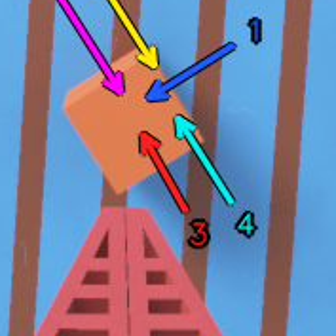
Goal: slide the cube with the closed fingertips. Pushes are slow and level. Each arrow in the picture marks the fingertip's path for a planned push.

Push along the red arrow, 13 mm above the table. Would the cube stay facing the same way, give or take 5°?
Yes.
